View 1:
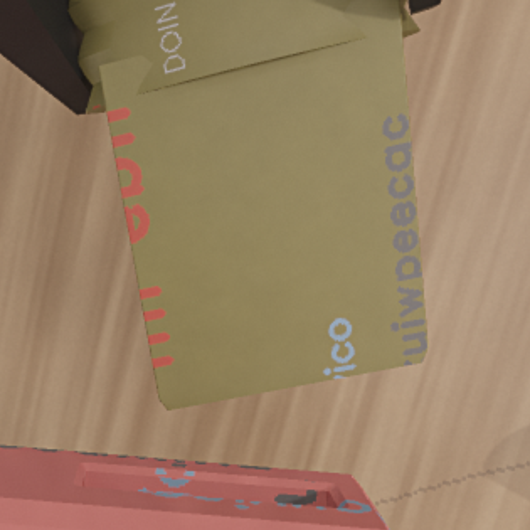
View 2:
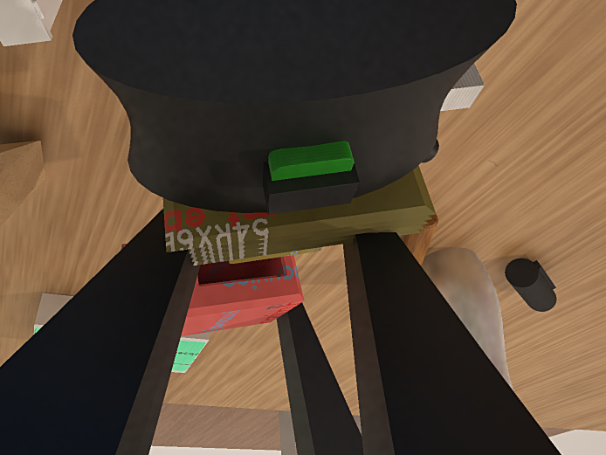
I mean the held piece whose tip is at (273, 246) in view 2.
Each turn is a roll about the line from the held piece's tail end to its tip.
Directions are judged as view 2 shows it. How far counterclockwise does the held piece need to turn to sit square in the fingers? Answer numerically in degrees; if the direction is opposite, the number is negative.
-14
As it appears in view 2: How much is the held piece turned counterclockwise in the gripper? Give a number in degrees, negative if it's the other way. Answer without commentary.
14
